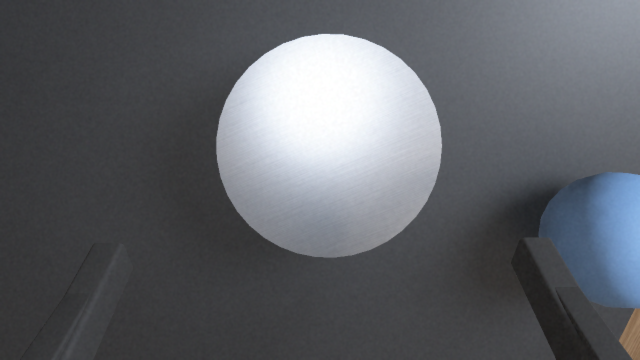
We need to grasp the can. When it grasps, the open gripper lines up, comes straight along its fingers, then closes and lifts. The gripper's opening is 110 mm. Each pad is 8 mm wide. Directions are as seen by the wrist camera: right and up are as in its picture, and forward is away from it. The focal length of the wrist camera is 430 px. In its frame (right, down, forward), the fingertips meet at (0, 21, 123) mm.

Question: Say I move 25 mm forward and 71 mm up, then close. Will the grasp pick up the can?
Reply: No.
